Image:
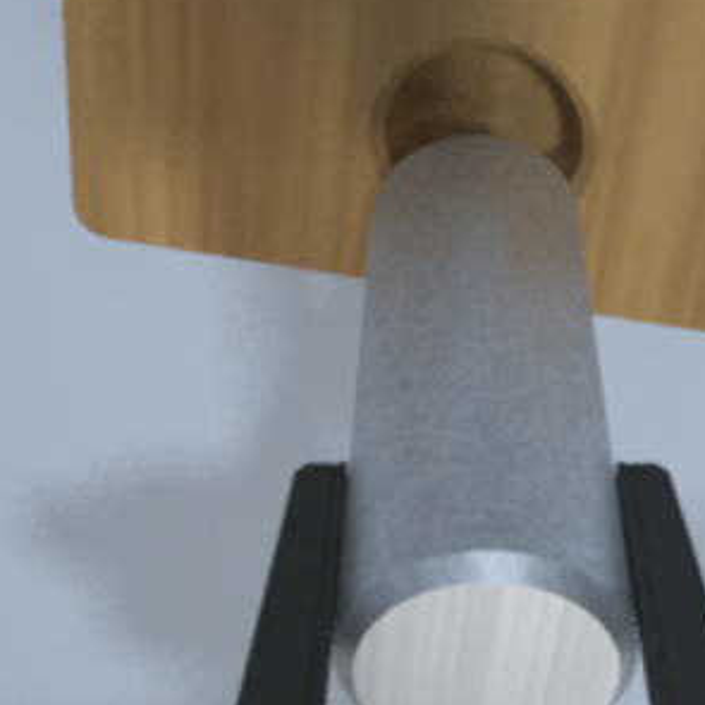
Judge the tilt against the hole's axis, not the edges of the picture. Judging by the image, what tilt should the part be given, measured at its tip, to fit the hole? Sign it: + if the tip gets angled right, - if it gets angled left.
8°
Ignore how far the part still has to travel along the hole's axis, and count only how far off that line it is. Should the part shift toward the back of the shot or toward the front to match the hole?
Toward the front
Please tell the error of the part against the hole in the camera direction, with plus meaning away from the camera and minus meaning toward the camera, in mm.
+5.3 mm
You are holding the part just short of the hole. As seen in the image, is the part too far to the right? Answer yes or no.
Yes
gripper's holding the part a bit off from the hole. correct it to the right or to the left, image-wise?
to the left
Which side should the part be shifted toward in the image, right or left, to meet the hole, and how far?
Left, 1.4 mm
